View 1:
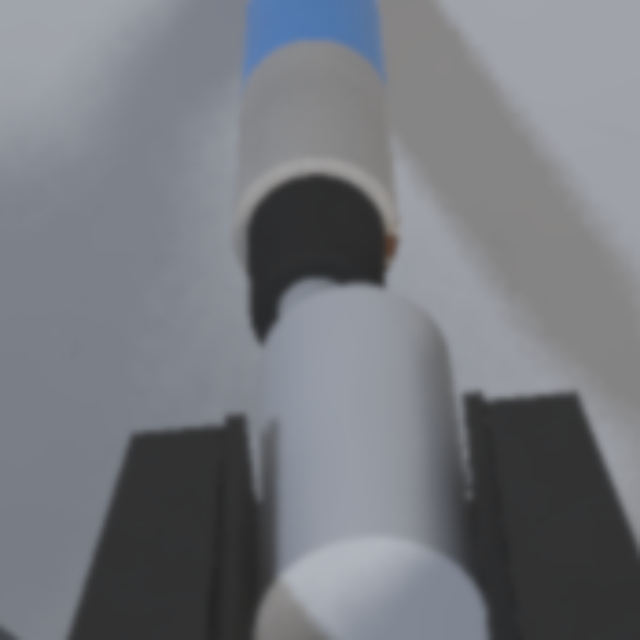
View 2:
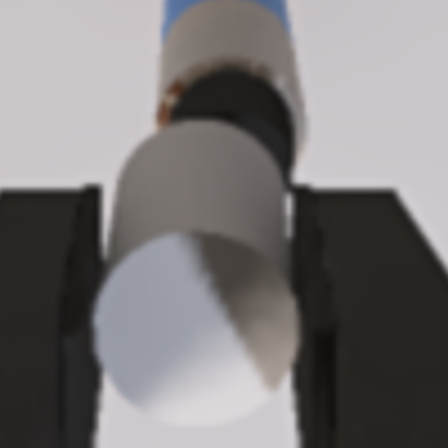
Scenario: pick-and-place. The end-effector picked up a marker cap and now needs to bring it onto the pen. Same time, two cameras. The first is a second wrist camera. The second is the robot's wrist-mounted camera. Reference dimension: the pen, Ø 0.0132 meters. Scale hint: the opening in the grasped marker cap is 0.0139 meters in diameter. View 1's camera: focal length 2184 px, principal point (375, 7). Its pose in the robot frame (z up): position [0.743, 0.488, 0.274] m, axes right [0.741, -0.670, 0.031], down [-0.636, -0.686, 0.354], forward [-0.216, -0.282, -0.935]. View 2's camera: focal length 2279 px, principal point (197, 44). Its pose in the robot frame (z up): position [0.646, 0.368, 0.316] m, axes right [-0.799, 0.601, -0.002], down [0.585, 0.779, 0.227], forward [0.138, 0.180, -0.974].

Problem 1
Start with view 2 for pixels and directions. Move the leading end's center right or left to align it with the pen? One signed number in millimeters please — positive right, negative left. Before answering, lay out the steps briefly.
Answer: Leading end at (200, 202), pen at (234, 201)
Gap along the axis ≈ 0.3 mm
Pushed straight on, it lands at (200, 201)
Its miss has a component of 34.1 px left
Scale that way ≈ 10.84 px/mm
Offset = 34.1 / 10.84 = 3.1 mm
Answer: 3.1
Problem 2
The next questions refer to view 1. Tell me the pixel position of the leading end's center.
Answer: (355, 367)
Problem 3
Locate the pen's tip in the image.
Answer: (318, 369)
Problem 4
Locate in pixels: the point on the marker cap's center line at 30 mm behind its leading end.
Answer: (369, 589)
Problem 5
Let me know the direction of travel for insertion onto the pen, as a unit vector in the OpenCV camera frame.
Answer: [-0.03, -0.35, 0.93]
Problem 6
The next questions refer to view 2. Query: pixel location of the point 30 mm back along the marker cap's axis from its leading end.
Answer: (196, 308)
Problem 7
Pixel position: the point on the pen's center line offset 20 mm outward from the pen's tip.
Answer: (237, 271)
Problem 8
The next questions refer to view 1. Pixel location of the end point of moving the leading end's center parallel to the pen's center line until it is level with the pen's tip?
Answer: (355, 366)
